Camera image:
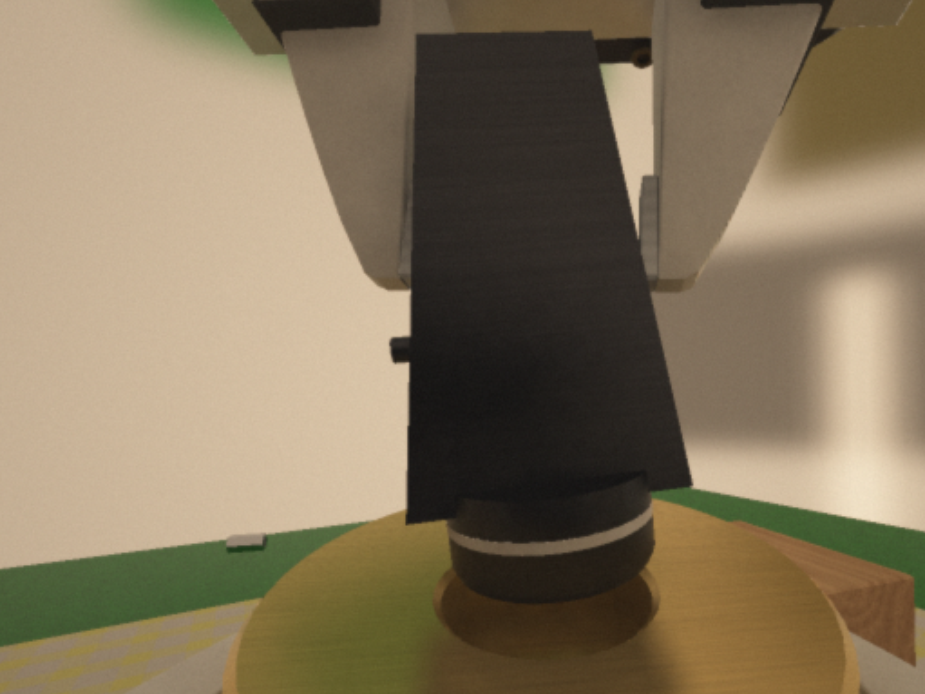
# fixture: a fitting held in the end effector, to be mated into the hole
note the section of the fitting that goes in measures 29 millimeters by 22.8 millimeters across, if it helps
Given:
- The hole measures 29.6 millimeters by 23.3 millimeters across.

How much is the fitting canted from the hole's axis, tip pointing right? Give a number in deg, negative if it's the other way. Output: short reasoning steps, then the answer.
Tip at [553, 554]
50 mm back along its center line: [518, 199]
If it were straight, that would be at [549, 192]
The difference has a component of 31.5 px left
At about 7.51 px/mm, that's 31.5 / 7.51 = 4.2 mm
Its back end leans asin(4.2 / 50) = 5° that way, so its tip points right
Answer: 5
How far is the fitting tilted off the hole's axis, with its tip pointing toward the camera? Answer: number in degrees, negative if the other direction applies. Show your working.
Tip at [553, 554]
50 mm back along its center line: [518, 199]
If it were straight, that would be at [549, 192]
The difference has a component of 4.5 px away from the camera
At about 1.95 px/mm, that's 4.5 / 1.95 = 2.3 mm
Its back end leans asin(2.3 / 50) = 3° that way, so its tip points toward the camera
Answer: 3
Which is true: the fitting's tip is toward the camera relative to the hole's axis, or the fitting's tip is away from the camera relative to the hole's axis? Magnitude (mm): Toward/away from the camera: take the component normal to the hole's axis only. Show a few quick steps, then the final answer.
Tip at [553, 554], hole at [546, 585]
Gap along the axis ≈ 3.7 mm
Pushed straight in, it lands at [554, 577]
Its miss has a component of 7.3 px away from the camera
Scale that way ≈ 3.58 px/mm
Offset = 7.3 / 3.58 = 2.0 mm
Answer: 2.0 mm away
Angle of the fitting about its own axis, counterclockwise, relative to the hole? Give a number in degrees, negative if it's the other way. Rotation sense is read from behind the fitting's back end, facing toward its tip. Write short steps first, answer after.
Across its tip, its midline runs from [458, 568] to [644, 540]
Matched to the hole, that would run from [458, 567] to [645, 541]
So it's rolled about 1° counterclockwise
Answer: 1
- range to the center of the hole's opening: 7.5 cm
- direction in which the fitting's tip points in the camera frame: [0.10, 0.99, 0.09]
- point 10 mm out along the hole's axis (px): [545, 517]
